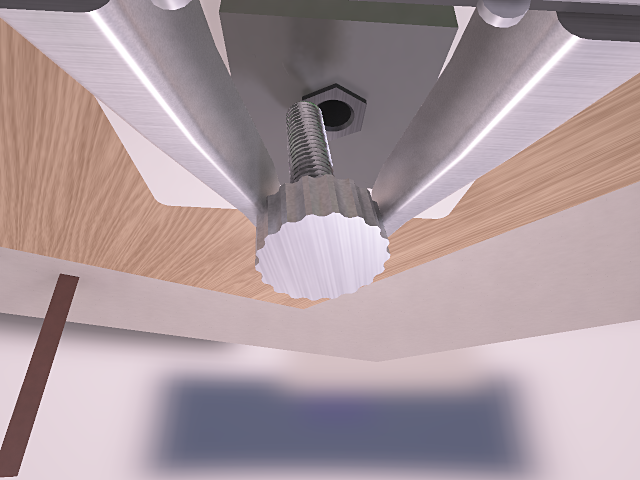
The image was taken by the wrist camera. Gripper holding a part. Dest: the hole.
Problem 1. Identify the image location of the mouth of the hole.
(332, 116)

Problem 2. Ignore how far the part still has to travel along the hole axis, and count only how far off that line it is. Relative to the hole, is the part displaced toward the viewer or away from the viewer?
Toward the viewer

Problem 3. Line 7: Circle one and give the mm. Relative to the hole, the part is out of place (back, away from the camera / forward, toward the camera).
Forward, toward the camera, 8 mm

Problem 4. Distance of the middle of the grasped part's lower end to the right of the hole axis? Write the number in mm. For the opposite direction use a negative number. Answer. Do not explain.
-16

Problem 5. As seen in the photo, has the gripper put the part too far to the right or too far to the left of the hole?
It has put it too far to the left.

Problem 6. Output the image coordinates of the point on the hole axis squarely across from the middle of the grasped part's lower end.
(332, 128)

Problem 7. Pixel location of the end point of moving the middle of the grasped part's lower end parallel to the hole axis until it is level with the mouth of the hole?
(304, 105)

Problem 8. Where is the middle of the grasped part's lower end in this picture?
(303, 117)

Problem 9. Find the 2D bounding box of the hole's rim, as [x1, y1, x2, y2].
[314, 102, 351, 129]

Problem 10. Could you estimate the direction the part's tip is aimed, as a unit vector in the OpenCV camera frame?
[-0.10, -0.74, 0.67]

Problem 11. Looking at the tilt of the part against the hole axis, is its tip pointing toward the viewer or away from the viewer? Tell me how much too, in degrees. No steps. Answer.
16.5° away

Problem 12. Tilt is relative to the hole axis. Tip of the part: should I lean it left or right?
Right.

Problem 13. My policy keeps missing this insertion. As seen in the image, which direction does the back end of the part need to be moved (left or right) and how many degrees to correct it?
Left, 6.0 degrees

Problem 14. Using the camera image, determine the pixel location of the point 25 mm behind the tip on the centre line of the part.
(307, 143)

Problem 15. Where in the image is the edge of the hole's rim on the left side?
(314, 116)
